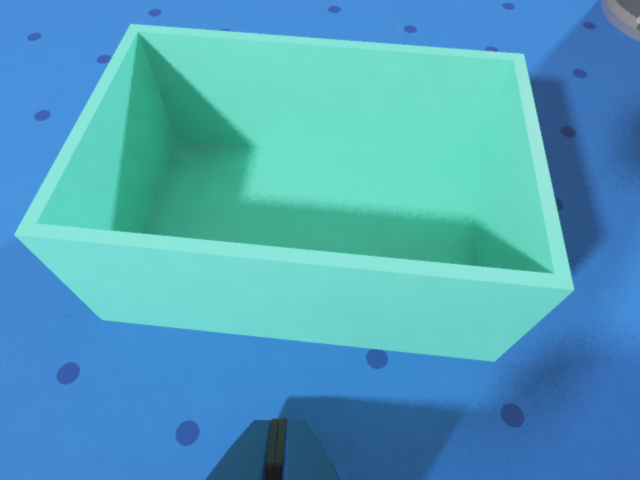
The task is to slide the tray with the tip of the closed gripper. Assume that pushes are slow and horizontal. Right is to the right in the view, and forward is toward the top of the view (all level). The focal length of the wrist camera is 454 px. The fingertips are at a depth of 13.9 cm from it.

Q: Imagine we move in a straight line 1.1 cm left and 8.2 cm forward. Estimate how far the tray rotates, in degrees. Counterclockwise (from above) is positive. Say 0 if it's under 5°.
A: -17

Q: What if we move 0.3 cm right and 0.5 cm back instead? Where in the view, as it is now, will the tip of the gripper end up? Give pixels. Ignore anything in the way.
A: [287, 448]

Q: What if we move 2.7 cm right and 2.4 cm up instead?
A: [376, 416]

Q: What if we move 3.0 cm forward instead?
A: [283, 338]
